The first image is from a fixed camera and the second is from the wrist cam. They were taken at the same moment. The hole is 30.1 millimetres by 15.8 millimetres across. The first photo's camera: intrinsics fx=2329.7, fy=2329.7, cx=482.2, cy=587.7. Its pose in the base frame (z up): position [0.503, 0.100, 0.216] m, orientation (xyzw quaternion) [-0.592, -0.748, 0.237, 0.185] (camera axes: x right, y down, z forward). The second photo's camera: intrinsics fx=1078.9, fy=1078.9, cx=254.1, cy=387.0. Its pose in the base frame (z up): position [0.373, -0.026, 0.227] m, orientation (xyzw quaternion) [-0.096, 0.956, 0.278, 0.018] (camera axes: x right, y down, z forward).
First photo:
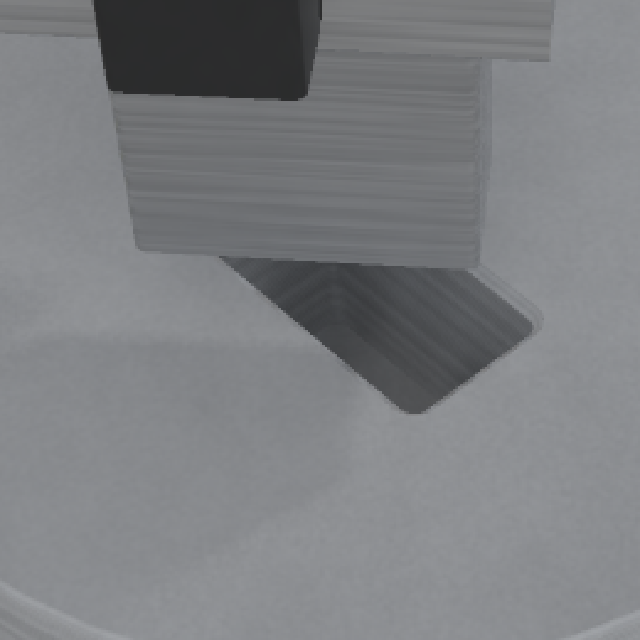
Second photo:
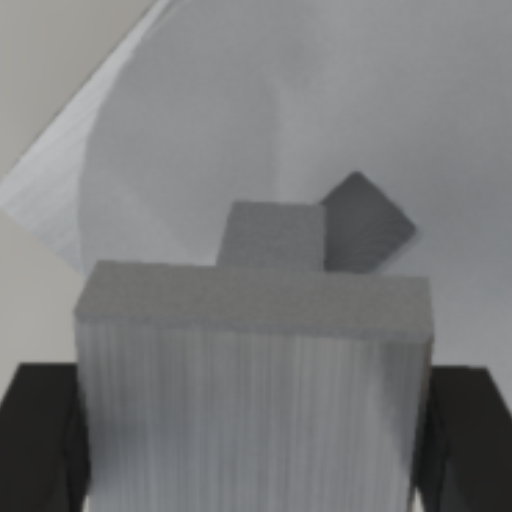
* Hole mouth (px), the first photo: [366, 276]
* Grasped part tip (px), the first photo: [316, 197]
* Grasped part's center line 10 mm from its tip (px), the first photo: [309, 109]
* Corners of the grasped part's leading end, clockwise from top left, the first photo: [160, 127], [492, 144], [479, 270], [133, 251]
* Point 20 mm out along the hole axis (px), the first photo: [356, 118]
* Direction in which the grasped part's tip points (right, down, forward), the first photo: [0.00, 0.58, 0.82]
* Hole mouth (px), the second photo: [325, 258]
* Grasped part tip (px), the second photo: [276, 288]
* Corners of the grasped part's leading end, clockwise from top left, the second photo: [230, 200], [327, 205], [318, 368], [229, 363]
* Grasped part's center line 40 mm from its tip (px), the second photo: [255, 428]
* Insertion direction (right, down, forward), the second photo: [0.09, -0.53, 0.85]
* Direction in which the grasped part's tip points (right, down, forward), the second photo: [0.09, -0.53, 0.84]
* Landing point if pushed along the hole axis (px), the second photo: [283, 241]
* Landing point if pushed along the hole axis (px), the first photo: [328, 335]
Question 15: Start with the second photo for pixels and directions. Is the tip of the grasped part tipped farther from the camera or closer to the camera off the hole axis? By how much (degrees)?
0°
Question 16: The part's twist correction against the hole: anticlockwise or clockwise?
The twist correction is clockwise.
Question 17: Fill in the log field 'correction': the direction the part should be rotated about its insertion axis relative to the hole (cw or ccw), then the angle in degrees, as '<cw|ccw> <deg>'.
cw 42
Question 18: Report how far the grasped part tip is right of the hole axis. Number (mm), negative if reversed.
-8
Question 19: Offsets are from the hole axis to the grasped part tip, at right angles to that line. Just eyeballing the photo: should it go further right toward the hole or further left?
It should go further right.
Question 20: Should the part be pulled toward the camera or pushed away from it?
pushed
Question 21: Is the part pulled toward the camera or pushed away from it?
pulled
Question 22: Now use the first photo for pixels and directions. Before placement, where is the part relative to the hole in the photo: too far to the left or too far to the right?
It's too far to the left.
